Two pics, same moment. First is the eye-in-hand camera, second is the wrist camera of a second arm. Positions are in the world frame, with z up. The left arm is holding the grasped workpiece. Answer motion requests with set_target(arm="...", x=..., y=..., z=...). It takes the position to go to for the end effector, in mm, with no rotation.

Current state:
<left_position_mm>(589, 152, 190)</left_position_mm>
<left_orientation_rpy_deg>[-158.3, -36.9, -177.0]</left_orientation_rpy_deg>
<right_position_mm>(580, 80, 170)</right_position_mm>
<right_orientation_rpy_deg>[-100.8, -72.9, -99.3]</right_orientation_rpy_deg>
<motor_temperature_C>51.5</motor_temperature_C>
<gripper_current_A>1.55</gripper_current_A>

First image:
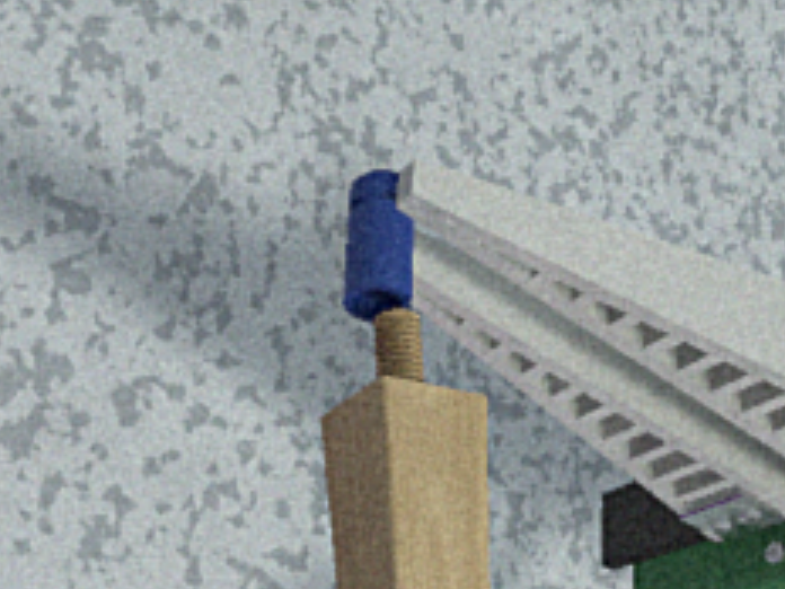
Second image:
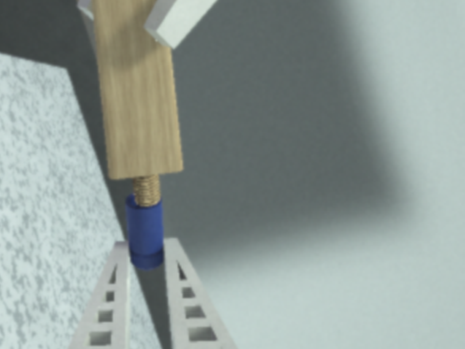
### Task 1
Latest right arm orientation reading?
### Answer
[-100.8, -72.9, -99.3]

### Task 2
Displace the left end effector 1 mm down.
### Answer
set_target(arm="left", x=589, y=152, z=189)
